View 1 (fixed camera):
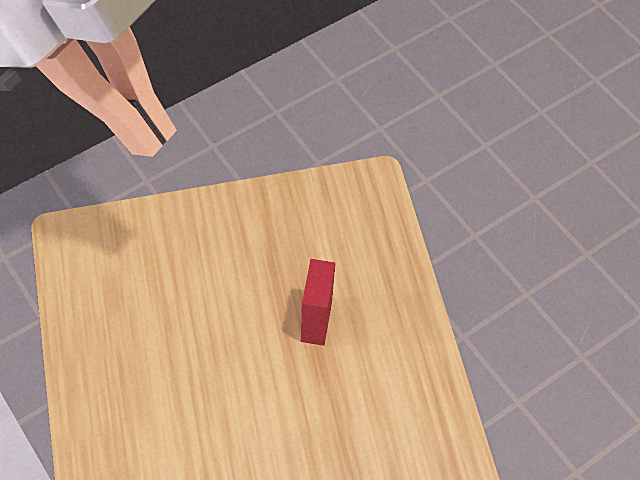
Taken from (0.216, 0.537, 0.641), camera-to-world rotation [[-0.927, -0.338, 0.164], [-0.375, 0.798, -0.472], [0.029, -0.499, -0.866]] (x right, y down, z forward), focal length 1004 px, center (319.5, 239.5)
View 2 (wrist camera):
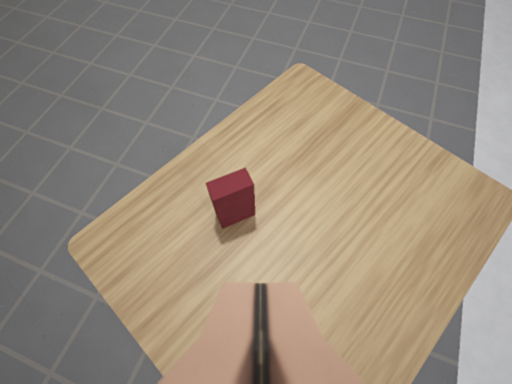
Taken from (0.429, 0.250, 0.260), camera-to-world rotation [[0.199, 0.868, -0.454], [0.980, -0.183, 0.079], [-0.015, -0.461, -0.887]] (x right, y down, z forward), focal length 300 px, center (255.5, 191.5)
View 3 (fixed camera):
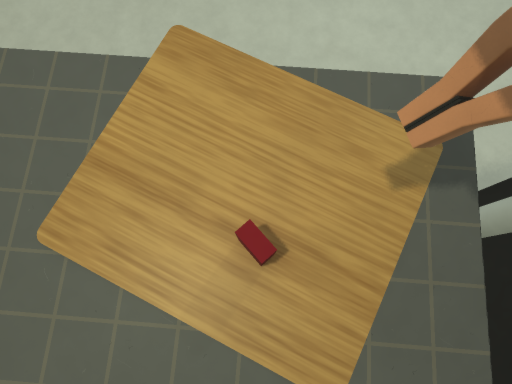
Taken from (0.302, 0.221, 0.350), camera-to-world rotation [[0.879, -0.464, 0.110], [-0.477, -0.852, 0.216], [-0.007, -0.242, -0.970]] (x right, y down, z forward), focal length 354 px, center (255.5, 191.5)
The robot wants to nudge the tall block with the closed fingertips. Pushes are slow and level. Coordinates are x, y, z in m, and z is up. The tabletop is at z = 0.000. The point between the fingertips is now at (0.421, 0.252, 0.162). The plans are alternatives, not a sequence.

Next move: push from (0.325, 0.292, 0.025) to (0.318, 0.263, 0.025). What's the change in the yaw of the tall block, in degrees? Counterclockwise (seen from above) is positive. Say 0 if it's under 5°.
0

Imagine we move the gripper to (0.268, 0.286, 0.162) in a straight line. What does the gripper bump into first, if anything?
Nothing

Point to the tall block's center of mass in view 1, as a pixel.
(317, 303)

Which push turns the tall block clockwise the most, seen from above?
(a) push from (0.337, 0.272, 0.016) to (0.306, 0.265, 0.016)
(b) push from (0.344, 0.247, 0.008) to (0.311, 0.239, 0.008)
(b)

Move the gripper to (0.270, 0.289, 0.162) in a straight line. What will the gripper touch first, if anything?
Nothing
